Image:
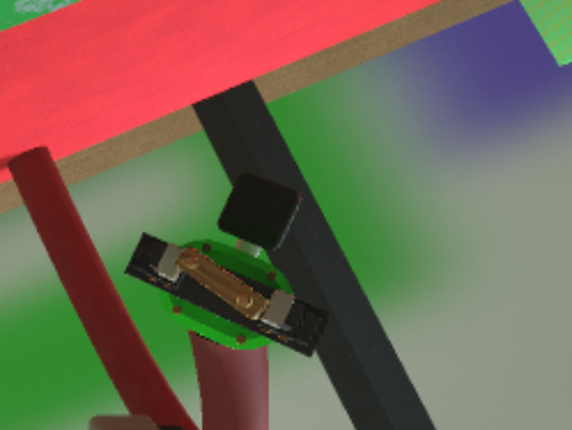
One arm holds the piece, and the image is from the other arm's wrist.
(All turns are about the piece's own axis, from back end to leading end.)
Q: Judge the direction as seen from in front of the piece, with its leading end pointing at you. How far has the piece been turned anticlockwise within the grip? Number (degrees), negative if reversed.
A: -13

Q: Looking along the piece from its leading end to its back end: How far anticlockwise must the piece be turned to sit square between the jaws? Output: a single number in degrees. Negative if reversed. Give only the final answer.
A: +13
